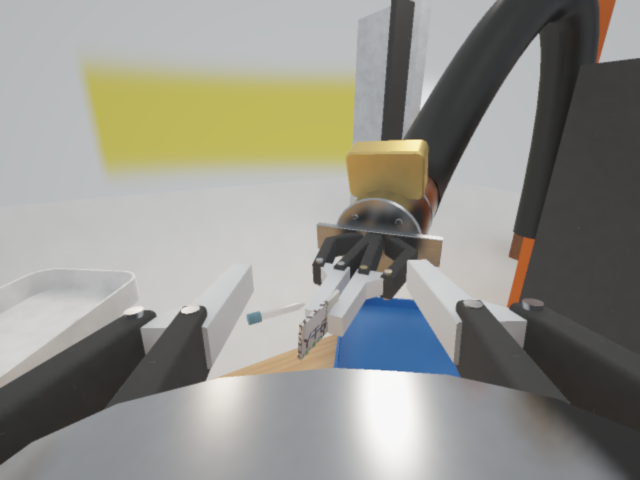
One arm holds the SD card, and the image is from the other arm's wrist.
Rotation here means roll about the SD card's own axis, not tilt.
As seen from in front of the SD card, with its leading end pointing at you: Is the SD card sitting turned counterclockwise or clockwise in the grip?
Clockwise
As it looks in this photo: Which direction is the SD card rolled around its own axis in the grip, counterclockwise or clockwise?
Clockwise
